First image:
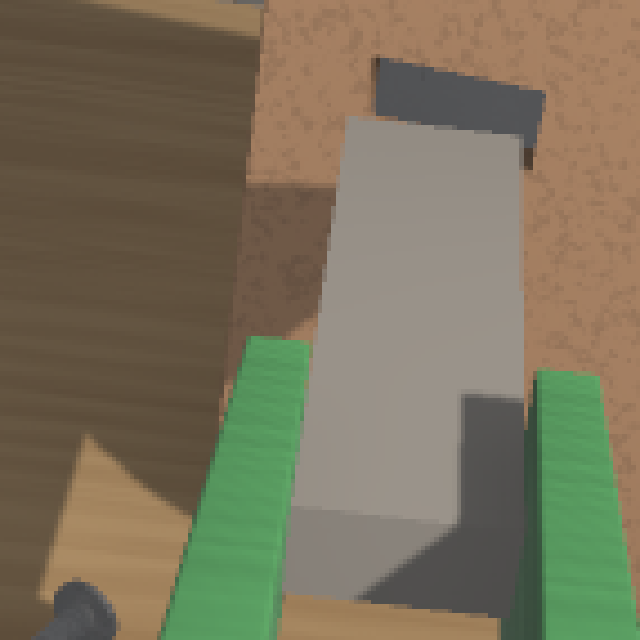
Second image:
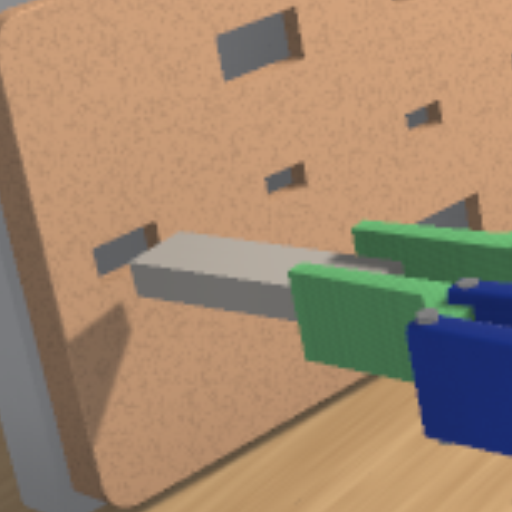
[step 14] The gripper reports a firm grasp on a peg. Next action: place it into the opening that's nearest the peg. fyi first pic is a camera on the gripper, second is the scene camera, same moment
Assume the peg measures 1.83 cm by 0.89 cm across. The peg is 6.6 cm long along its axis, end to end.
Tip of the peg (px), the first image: [429, 163]
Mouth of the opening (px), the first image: [452, 114]
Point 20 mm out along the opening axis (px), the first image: [418, 195]
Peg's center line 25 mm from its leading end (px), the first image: [420, 287]
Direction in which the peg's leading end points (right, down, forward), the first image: [0.06, -0.54, 0.84]
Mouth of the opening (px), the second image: [128, 253]
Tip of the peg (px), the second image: [158, 263]
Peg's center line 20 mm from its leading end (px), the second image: [222, 272]
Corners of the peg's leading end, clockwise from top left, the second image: [128, 262], [179, 231], [187, 264], [137, 296]
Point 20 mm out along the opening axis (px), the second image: [181, 266]
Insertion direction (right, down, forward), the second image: [-0.76, -0.18, 0.62]
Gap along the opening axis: 1.18 cm
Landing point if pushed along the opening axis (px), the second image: [127, 255]
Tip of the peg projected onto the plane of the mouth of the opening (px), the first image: [449, 116]
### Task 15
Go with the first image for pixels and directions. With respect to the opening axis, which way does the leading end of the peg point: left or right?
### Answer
Left
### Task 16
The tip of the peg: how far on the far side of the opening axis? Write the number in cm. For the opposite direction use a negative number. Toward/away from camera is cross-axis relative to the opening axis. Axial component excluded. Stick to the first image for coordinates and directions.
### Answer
0.04
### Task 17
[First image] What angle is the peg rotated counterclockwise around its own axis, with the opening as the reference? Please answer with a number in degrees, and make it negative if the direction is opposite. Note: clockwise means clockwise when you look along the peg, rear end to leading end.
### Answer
1.6
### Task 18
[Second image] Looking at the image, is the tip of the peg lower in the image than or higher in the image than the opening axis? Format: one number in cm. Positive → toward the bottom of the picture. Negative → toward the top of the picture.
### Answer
0.05
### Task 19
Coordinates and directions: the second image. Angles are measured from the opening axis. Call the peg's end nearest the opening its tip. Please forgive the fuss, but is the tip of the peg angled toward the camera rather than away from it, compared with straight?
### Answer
Yes
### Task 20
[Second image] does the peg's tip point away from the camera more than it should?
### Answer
no
